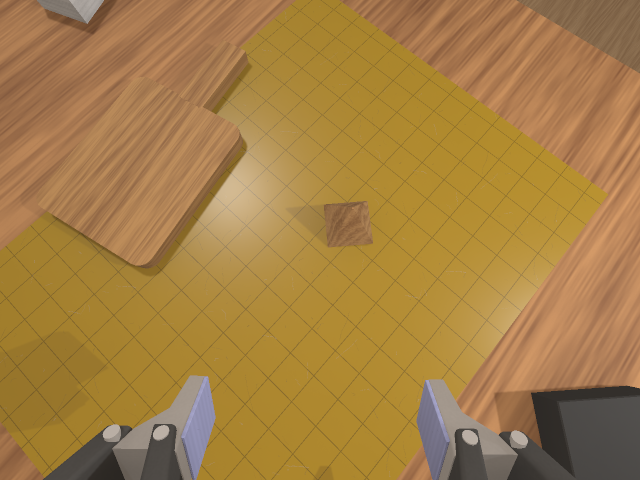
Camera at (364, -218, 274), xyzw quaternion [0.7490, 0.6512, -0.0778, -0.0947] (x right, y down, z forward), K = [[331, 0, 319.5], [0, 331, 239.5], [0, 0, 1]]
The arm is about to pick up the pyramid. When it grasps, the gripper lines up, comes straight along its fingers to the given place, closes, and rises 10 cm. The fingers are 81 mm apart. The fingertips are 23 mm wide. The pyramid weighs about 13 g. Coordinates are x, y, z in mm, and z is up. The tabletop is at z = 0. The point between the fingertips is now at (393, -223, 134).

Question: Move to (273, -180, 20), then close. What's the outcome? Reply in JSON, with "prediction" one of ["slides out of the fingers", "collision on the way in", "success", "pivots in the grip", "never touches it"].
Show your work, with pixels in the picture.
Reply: Open fingertips: (299, 201) and (398, 203)
Their height above the table: 20 mm
Way in: clear.
The fingers overlap it by 24 mm from their tips.
Width at the pads: 26 mm
Once gripped, the pads press on it about 25° from head-on.
Weight: about 13 g
Center of mass: (349, 220)
The pads can hold that.
Answer: {"prediction": "success"}
